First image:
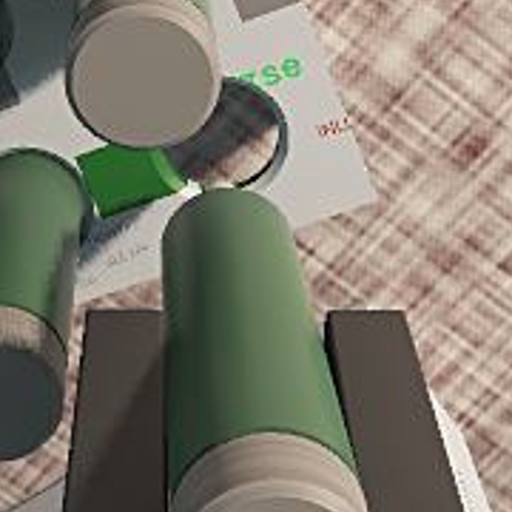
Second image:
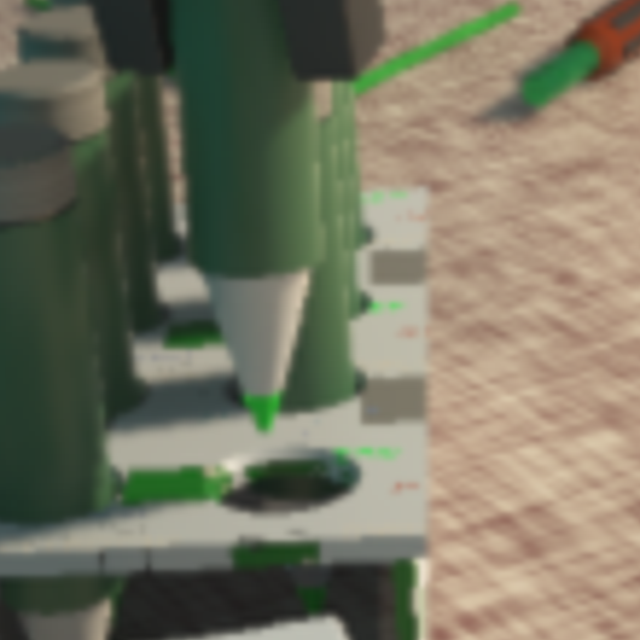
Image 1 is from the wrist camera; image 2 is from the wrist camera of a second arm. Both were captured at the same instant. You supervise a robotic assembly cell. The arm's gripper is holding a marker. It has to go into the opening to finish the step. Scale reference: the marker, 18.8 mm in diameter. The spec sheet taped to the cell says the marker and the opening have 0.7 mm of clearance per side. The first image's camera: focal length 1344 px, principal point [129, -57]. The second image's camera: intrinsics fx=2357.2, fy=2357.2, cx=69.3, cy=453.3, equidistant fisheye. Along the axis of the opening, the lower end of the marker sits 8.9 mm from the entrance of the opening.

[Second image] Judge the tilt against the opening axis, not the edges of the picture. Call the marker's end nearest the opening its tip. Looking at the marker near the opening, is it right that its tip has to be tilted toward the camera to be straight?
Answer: No
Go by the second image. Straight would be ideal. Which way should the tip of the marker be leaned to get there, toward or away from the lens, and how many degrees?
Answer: Away from the lens, 4.0°
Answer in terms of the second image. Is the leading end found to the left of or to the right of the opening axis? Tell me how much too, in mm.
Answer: 2.1 mm left
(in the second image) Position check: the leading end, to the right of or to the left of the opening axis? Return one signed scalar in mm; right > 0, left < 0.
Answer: -2.1
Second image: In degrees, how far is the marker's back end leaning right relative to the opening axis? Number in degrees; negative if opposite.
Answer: 2.2
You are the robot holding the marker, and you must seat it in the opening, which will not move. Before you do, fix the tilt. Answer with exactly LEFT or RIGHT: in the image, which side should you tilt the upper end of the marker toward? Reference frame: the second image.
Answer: LEFT
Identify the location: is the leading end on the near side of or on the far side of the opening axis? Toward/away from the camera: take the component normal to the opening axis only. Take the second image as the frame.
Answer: near side
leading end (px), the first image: [217, 182]
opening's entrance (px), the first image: [219, 141]
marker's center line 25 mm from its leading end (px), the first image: [227, 249]
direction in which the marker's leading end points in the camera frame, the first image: [0.01, -0.20, 0.98]
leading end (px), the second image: [264, 431]
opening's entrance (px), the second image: [283, 479]
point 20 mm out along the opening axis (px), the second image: [271, 351]
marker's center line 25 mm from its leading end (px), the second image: [255, 261]
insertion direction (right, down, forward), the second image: [0.12, 0.91, 0.41]
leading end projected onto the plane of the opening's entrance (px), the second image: [269, 487]
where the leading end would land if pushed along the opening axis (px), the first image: [214, 158]
